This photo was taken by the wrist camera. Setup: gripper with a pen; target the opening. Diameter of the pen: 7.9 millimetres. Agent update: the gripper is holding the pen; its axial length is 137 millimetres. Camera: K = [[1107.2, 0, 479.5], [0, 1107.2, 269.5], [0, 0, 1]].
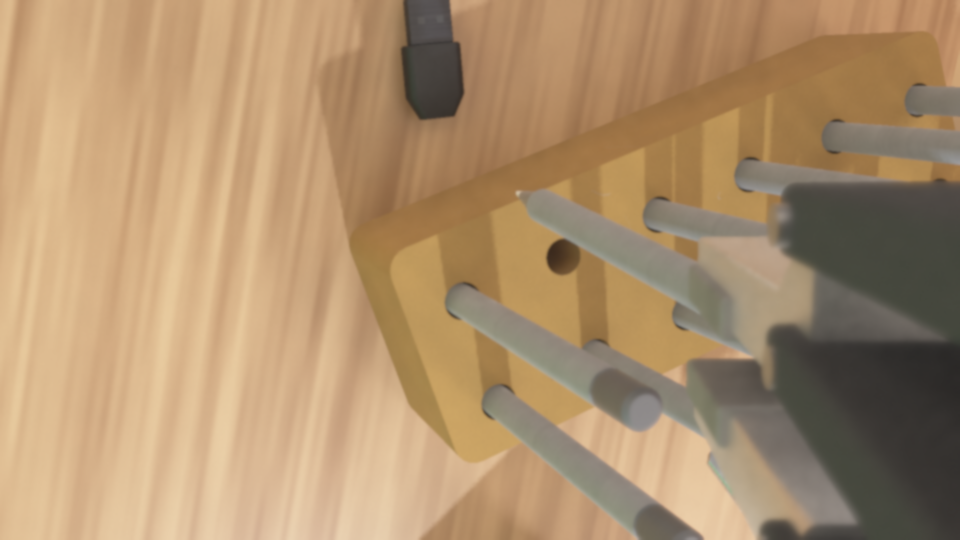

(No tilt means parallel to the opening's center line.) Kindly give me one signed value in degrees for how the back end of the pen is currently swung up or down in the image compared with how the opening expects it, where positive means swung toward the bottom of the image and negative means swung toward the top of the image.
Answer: +5°

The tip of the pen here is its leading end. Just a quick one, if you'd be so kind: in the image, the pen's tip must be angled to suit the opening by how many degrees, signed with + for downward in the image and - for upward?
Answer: +5°

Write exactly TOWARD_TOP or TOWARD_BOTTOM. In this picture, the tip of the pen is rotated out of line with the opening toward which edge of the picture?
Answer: TOWARD_TOP

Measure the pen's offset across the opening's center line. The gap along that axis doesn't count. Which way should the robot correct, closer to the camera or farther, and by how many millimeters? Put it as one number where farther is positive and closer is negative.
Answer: +17.7 mm

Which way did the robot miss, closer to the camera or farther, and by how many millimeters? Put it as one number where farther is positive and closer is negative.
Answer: -17.7 mm

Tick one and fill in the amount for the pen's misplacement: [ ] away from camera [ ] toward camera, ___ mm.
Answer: Toward camera, 17.7 mm

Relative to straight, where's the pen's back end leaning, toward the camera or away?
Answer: It's leaning away from the camera.

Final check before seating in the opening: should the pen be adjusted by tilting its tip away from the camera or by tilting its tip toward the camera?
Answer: It should be adjusted by tilting its tip 2° away from the camera.

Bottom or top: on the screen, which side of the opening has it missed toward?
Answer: top

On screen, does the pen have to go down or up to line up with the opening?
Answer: Down
